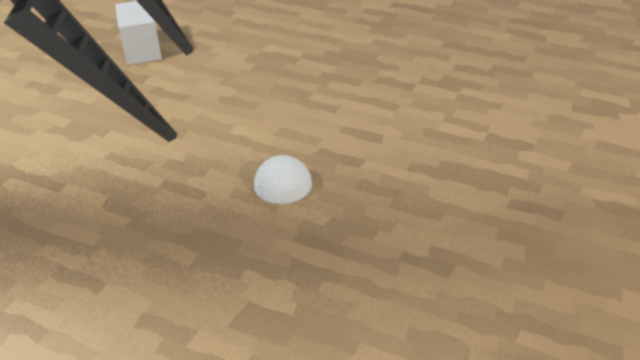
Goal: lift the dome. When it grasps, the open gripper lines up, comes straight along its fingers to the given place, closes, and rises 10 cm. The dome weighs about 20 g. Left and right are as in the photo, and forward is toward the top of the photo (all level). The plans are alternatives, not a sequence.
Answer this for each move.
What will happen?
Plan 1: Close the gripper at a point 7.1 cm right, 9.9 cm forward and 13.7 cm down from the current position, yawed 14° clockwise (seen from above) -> The fingers miss it, and close on air.
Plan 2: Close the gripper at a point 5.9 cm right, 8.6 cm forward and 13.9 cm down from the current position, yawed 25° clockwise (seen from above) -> The fingers miss it, and close on air.
